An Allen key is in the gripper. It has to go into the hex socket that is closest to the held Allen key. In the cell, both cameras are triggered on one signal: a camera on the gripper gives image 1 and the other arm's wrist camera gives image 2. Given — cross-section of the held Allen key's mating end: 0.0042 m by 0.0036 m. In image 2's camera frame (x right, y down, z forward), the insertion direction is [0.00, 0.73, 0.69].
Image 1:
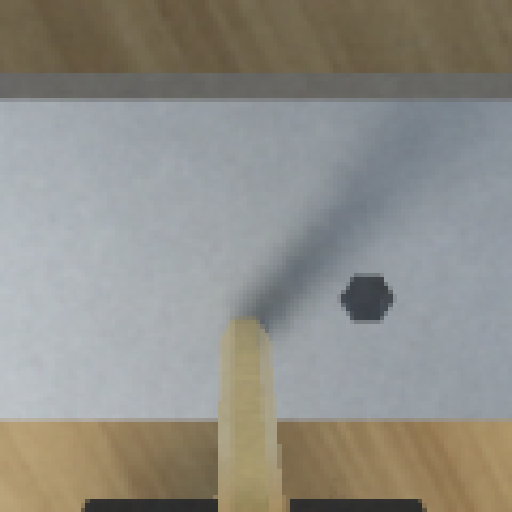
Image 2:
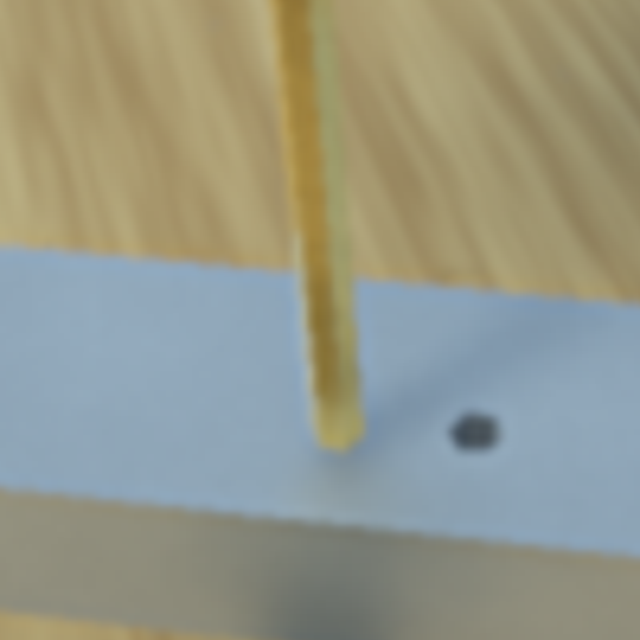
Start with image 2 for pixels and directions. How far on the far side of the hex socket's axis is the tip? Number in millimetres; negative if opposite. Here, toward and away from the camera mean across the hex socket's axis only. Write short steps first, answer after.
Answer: Image 2: tip at x=338, y=435, hex socket at x=476, y=432
Image 1: tip at x=244, y=338, hex socket at x=367, y=299
Let g be the gap along the axis, d the offset away from image 2's camera, and s the offset to the right in image 2
s ≈ -10.7 mm
In image 2 it looks 0.2 mm out along the axis: 0.69 g + 0.72 d + 0.04 s = 0.2
In image 1 it looks 0.9 mm out along the axis: 0.28 g - 0.96 d - 0.01 s = 0.9
Solving: g = 1.4 mm, d = -0.4 mm
=> -0.4
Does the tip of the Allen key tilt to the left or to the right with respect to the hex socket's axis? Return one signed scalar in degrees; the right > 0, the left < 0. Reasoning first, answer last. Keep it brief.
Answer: Tip at x=338, y=435
30 mm back along its center line: x=310, y=111
If it were straight, that would be at x=301, y=118
The difference has a component of 9.2 px to the right
At about 15.26 px/mm, that's 9.2 / 15.26 = 0.6 mm
Its back end leans asin(0.6 / 30) = 1° that way, so its tip points to the left
=> -1
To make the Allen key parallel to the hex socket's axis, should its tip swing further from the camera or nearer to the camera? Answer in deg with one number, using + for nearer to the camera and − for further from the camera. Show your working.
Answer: If it were straight, the Allen key would be seen about 44° from end-on
It's seen about 46° from end-on
Its back end leans 46 - 44 = 2° further from the camera, so its tip points nearer to the camera
=> -2
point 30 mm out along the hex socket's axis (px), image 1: x=396, y=421
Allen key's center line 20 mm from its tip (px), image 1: x=247, y=412
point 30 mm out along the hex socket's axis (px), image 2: x=465, y=121
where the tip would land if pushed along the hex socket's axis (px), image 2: x=340, y=447
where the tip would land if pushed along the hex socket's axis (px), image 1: x=244, y=333
